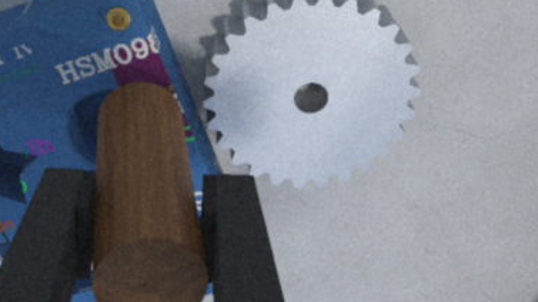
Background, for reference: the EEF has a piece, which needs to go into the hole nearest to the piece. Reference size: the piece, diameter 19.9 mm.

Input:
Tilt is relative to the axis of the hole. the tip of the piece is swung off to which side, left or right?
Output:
left
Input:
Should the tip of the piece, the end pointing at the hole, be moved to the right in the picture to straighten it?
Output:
Yes
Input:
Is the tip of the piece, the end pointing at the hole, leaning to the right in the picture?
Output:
No
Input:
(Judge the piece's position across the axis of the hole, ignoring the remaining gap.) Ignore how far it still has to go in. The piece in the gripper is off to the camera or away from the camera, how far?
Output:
To the camera, 9.6 mm.
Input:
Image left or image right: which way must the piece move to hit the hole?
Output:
Image left
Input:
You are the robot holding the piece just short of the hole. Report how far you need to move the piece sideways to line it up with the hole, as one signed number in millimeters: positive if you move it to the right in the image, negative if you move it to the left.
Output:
-6.2 mm
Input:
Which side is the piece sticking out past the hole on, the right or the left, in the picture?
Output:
right
